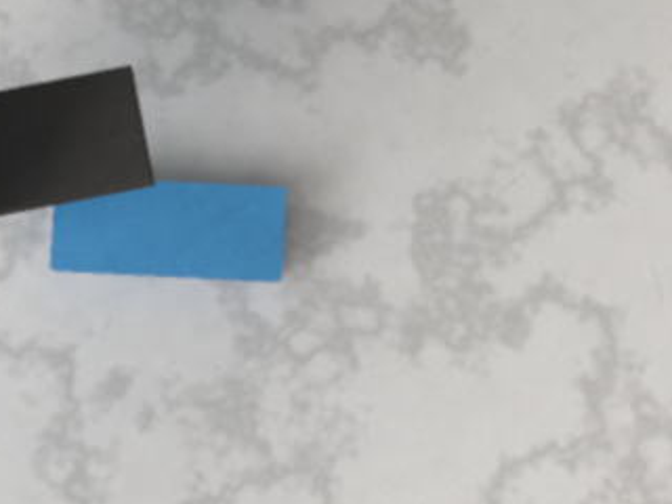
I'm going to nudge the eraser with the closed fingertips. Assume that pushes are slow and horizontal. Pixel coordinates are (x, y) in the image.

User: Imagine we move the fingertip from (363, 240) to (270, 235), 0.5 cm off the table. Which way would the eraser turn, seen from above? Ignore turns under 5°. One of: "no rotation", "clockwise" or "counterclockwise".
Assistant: no rotation
